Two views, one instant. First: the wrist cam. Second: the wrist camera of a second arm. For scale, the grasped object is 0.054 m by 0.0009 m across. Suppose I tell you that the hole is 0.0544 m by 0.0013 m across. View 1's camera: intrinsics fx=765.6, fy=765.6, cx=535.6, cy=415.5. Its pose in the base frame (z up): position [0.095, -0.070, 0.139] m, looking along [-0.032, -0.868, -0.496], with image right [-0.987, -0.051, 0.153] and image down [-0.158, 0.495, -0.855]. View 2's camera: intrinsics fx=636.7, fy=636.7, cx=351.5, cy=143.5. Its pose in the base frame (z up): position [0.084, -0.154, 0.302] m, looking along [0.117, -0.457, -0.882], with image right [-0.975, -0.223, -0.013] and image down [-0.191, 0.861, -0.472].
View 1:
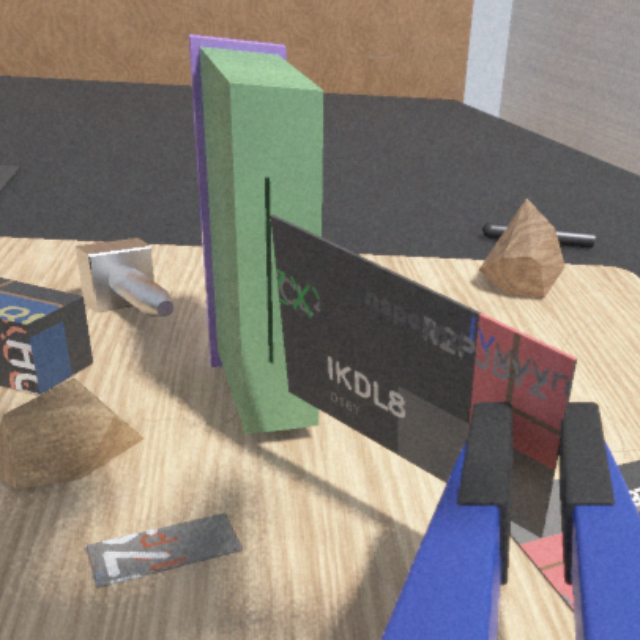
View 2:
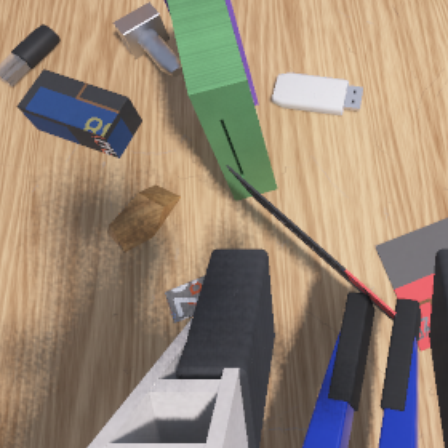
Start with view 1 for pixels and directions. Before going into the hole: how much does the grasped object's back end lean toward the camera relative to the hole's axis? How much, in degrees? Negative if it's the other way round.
-17.6

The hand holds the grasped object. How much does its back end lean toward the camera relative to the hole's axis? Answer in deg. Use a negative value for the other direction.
-17.6

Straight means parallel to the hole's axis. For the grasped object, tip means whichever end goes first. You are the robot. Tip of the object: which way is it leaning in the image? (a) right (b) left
b

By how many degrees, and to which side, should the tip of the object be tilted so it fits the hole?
26.9° to the right

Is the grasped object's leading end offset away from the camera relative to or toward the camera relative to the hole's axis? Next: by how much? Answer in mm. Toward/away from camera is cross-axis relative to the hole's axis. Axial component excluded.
Away, 3 mm

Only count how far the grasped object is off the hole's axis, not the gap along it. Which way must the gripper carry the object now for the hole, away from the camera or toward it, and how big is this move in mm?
Toward the camera, 3 mm.

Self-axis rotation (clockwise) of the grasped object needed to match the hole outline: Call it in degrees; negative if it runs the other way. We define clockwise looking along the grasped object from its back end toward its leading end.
8.0

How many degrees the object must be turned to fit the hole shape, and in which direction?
8.0° clockwise
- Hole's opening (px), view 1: [269, 277]
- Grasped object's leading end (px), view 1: [281, 310]
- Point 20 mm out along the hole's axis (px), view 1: [284, 306]
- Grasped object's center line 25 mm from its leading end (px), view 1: [352, 348]
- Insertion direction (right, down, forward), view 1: [-0.45, -0.51, 0.73]
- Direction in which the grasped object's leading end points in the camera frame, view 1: [-0.83, -0.43, 0.35]
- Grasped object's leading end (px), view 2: [242, 183]
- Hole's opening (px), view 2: [233, 151]
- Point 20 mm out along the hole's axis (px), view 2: [243, 191]
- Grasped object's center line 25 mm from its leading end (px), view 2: [284, 220]
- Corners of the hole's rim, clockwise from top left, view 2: [220, 121], [223, 120], [244, 176], [241, 177]
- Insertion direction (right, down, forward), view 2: [-0.29, -0.84, 0.45]
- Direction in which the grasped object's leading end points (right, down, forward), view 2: [-0.75, -0.61, 0.26]
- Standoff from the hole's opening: 15 mm
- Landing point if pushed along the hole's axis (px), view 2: [235, 154]
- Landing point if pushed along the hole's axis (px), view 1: [270, 288]
